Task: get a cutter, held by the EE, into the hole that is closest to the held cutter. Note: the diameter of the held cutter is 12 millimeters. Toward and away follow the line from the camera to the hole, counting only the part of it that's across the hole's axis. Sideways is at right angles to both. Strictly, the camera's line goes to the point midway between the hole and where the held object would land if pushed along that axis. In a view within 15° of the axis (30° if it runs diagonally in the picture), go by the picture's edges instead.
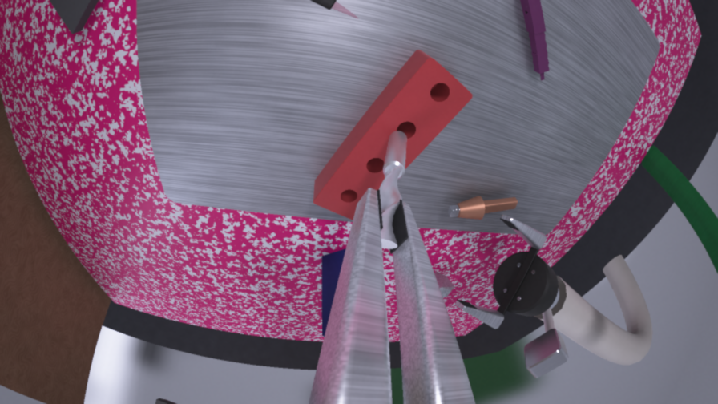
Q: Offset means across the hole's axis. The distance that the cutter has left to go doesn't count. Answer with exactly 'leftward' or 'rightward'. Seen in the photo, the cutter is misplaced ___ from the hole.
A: leftward
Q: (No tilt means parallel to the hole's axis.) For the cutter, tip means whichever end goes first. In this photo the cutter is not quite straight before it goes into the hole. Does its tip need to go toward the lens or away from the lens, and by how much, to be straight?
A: Toward the lens, 10°
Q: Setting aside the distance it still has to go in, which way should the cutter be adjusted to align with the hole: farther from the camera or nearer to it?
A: Nearer
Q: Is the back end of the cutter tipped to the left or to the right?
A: left
